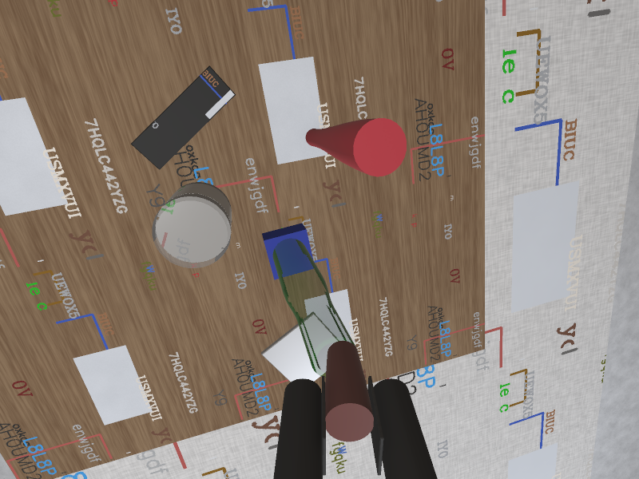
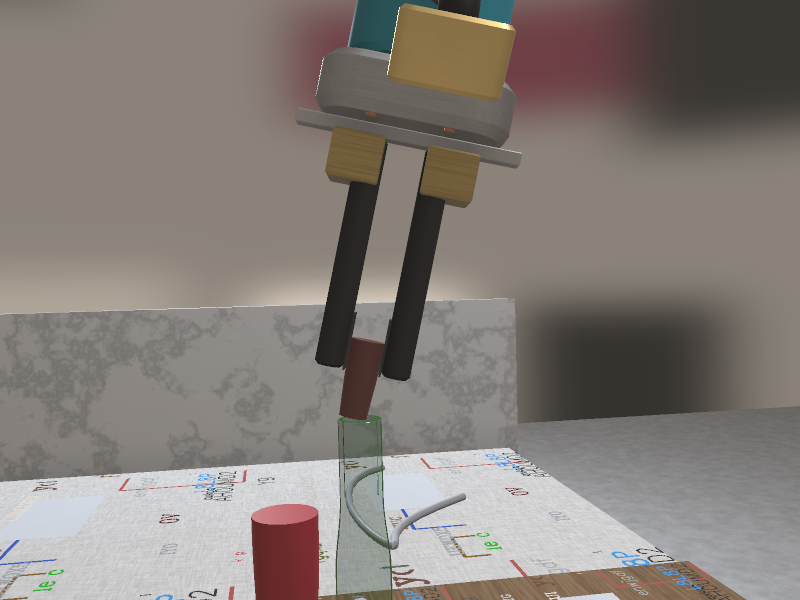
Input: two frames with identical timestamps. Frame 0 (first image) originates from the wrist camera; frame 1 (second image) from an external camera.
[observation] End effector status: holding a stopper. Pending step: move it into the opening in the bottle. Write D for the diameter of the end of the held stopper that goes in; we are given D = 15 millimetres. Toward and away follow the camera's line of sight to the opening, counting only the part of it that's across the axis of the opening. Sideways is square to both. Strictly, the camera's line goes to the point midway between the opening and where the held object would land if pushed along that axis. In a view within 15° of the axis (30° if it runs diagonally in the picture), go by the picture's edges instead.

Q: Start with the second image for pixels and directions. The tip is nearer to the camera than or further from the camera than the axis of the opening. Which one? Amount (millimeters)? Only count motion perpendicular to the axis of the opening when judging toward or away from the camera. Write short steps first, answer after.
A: The second image: tip at (352, 416), opening at (359, 418)
The first image: tip at (342, 353), opening at (334, 358)
Let g be the gap along the axis, d the offset away from the second image's camera, and s the offset to the right in the second image
s ≈ -3.1 mm
In the second image it looks 1.0 mm out along the axis: 0.98 g + 0.18 d = 1.0
In the first image it looks -0.3 mm out along the axis: 0.63 g + 0.74 d - 0.23 s = -0.3
Solving: g = 1.5 mm, d = -2.7 mm
=> nearer, 2.7 mm
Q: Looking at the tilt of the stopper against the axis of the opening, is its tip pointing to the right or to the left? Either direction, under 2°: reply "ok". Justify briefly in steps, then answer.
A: Tip at (352, 416)
30 mm back along its center line: (365, 351)
If it were straight, that would be at (351, 350)
The difference has a component of 14.7 px to the right
At about 2.2 px/mm, that's 14.7 / 2.2 = 6.7 mm
Its tail end leans asin(6.7 / 30) = 13° that way, so its tip points to the left
=> left
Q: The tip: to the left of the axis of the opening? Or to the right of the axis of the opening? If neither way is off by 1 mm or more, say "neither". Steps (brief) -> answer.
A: Tip at (352, 416), opening at (359, 418)
Gap along the axis ≈ 1.6 mm
Pushed straight in, it lands at (352, 419)
Its miss has a component of 6.7 px to the left
Scale that way ≈ 2.19 px/mm
Offset = 6.7 / 2.19 = 3.1 mm
=> left
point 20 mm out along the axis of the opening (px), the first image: (348, 391)
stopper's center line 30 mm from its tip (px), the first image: (348, 409)
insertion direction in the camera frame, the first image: [-0.22, -0.30, 0.93]
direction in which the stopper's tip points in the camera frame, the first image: [0.00, -0.32, 0.95]
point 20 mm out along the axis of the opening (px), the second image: (358, 375)
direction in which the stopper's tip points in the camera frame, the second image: [-0.20, 0.98, 0.00]
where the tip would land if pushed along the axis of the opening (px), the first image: (341, 351)
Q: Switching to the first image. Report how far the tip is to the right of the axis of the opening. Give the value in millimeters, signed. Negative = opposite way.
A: 3.8
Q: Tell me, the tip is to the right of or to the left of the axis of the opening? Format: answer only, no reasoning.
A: right
